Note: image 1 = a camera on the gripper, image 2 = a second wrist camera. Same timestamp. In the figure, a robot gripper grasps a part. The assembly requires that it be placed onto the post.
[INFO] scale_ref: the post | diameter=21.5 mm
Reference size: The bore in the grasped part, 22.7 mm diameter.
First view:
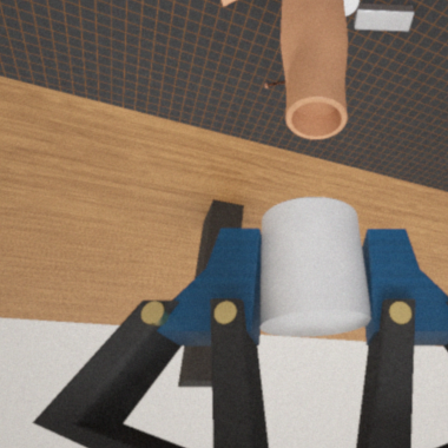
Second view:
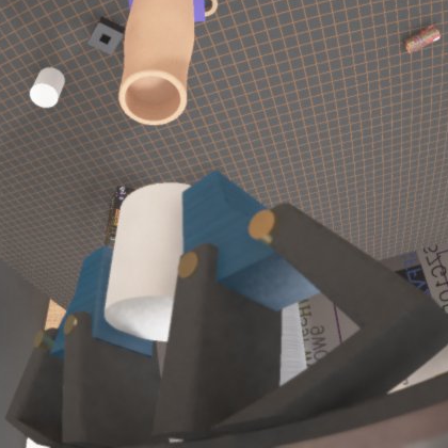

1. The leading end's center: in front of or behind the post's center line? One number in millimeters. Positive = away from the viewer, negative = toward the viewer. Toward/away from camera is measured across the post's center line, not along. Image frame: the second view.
2.7

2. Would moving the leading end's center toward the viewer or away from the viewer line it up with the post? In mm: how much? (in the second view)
2.7 mm toward

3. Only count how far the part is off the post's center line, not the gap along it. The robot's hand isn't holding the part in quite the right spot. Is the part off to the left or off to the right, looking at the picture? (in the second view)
It's off to the right.

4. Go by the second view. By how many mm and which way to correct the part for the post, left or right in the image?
7.7 mm left

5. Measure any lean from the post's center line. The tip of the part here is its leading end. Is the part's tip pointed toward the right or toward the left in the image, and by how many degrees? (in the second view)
Toward the right, 2°

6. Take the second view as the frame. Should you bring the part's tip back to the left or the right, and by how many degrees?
The left, 2°

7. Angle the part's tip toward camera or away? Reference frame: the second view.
away

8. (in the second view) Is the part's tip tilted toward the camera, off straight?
Yes.
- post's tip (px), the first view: [316, 120]
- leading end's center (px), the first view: [309, 220]
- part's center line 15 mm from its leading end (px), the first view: [313, 274]
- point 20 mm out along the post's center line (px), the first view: [317, 166]
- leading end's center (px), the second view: [173, 216]
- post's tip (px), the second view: [152, 99]
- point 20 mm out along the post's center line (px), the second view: [148, 141]
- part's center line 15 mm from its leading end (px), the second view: [169, 270]
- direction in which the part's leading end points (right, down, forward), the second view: [0.05, -0.76, 0.65]
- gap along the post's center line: 43.5 mm
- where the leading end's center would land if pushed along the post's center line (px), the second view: [176, 107]
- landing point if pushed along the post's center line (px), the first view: [308, 104]
